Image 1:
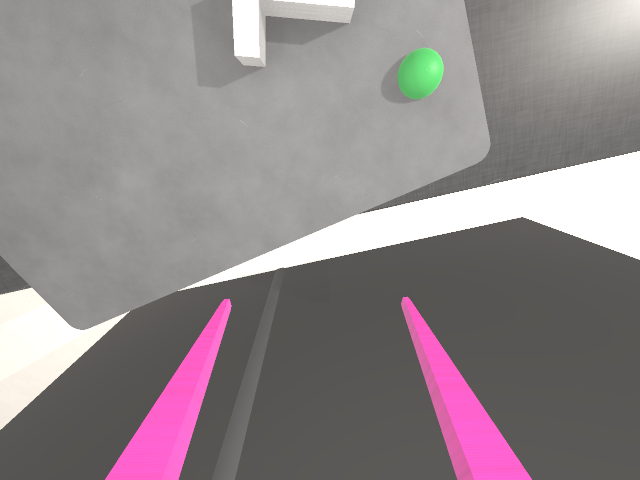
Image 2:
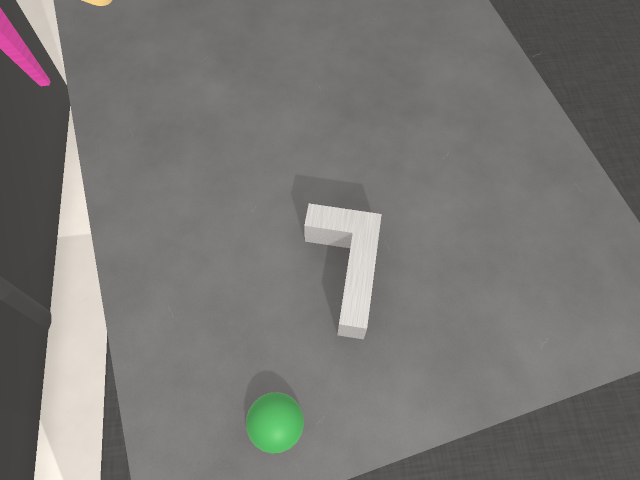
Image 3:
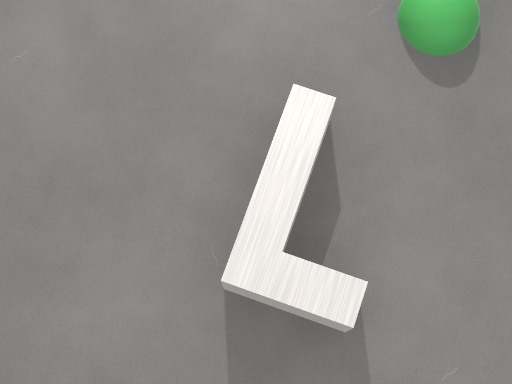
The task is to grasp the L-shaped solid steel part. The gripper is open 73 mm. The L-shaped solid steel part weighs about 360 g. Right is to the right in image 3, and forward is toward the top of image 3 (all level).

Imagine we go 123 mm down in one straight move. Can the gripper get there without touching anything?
Yes
